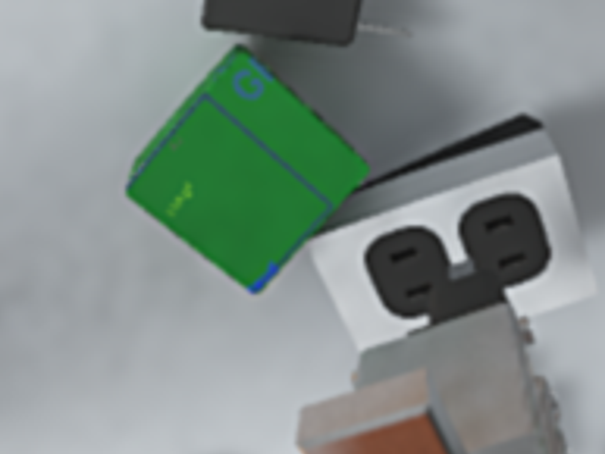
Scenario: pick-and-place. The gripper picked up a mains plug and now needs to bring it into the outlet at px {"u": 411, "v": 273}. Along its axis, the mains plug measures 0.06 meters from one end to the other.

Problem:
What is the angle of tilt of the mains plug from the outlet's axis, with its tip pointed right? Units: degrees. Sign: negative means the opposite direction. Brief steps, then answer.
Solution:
Tip at (468, 283)
10 mm back along its center line: (472, 302)
If it were straight, that would be at (471, 302)
The difference has a component of 0.5 px right
At about 3.95 px/mm, that's 0.5 / 3.95 = 0.1 mm
Its tail end leans asin(0.1 / 10) = 1° that way, so its tip points left
=> -1

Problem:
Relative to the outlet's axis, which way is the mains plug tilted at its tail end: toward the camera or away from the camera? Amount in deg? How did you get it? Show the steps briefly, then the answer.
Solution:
Tip at (468, 283)
10 mm back along its center line: (472, 302)
If it were straight, that would be at (471, 302)
The difference has a component of 0.5 px toward the camera
At about 3.39 px/mm, that's 0.5 / 3.39 = 0.1 mm
Its tail end leans asin(0.1 / 10) = 1° that way, so its tip points away from the camera
=> Toward, 1°

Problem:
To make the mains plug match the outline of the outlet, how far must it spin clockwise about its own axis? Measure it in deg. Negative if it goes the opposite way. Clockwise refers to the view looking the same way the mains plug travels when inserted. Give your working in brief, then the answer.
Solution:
Across its tip, its midline runs from (457, 287) to (480, 279)
Matched to the outlet, that would run from (457, 287) to (480, 279)
So it's rolled about 0°
=> 0

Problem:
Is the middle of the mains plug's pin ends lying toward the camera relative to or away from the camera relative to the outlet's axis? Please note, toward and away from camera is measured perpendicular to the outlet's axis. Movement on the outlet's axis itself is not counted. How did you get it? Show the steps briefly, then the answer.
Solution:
Tip at (468, 283), outlet at (411, 273)
Gap along the axis ≈ 18.8 mm
Pushed straight in, it lands at (463, 251)
Its miss has a component of 18.4 px toward the camera
Scale that way ≈ 3.07 px/mm
Offset = 18.4 / 3.07 = 6.0 mm
=> Toward

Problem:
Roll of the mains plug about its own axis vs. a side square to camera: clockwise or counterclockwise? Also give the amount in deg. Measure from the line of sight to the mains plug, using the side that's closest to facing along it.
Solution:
Counterclockwise, 10°

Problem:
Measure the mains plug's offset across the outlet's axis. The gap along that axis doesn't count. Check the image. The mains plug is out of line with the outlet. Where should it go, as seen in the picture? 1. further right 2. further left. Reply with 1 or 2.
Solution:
2

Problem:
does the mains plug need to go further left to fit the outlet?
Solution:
yes
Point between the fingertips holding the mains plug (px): (488, 390)
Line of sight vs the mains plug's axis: 29°
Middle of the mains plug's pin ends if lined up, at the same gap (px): (412, 307)
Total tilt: 1°
